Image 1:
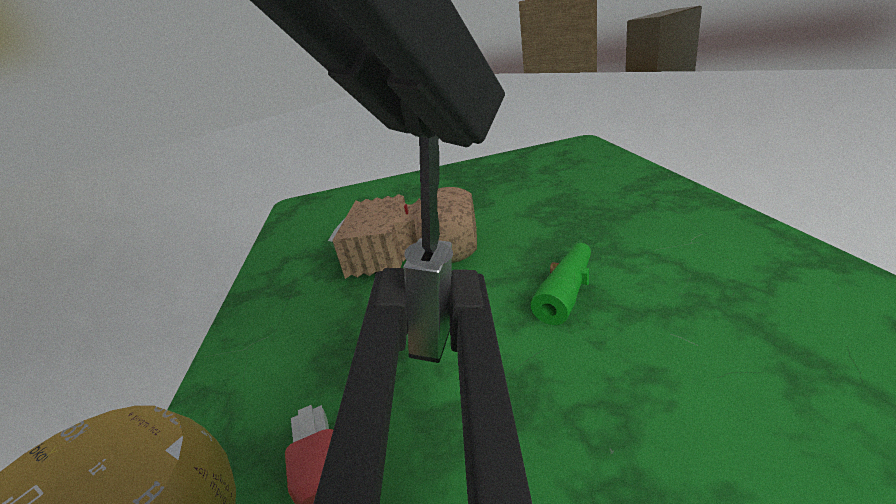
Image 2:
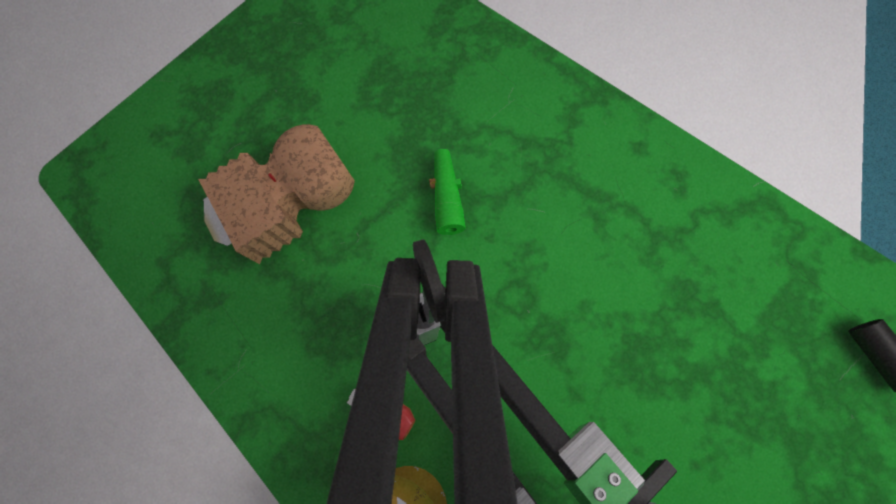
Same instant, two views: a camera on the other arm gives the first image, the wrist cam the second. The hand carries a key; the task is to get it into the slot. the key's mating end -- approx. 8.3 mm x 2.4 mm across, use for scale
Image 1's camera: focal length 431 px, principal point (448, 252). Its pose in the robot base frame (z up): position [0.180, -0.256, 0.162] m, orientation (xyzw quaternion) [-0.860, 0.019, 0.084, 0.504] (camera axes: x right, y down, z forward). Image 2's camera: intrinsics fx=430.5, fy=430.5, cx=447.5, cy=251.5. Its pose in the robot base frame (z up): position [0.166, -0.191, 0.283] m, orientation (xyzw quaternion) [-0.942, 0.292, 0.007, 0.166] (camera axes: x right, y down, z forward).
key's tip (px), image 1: (431, 249)
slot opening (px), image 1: (428, 253)
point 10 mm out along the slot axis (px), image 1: (428, 223)
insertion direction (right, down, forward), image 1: [-0.01, 0.84, 0.54]
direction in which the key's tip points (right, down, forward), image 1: [-0.01, 0.85, 0.52]
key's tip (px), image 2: (428, 315)
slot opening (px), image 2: (422, 312)
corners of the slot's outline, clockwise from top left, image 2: (415, 304), (421, 302), (429, 320), (423, 322)
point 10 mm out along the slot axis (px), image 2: (422, 306)
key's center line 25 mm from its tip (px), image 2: (428, 299)
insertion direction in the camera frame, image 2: [-0.07, 0.36, 0.93]
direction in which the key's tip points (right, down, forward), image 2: [-0.05, 0.37, 0.93]
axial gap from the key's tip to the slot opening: 3.1 mm
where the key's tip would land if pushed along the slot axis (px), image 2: (428, 316)
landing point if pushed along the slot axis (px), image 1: (431, 259)

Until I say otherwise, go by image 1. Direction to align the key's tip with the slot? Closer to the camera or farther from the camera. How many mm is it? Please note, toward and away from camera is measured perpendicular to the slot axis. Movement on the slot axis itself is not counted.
3.1 mm farther

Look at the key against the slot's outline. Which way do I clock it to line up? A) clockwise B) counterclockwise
B

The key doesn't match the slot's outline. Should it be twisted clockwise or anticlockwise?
anticlockwise

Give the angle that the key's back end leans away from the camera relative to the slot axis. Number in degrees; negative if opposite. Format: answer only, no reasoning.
1

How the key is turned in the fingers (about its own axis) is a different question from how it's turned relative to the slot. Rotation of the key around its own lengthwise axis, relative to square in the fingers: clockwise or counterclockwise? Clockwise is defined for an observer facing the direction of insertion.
counterclockwise

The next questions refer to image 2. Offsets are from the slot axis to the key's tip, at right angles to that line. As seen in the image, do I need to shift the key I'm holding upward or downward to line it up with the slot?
upward

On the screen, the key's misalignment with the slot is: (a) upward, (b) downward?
(b) downward
